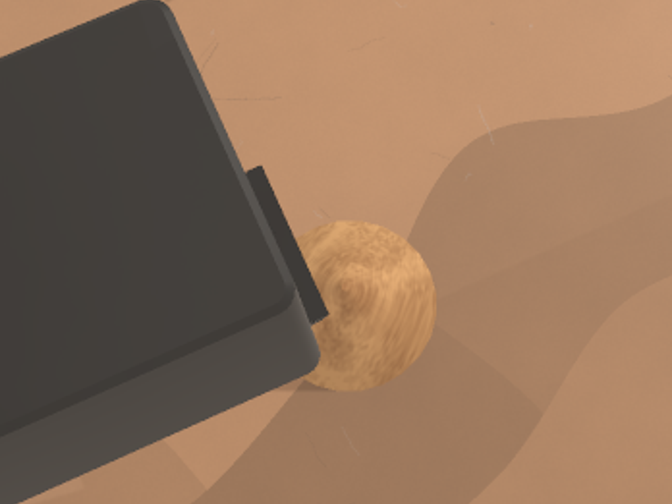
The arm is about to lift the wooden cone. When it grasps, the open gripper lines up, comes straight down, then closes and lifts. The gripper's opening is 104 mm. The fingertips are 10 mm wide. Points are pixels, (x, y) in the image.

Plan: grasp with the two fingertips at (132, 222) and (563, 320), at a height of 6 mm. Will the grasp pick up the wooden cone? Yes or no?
No
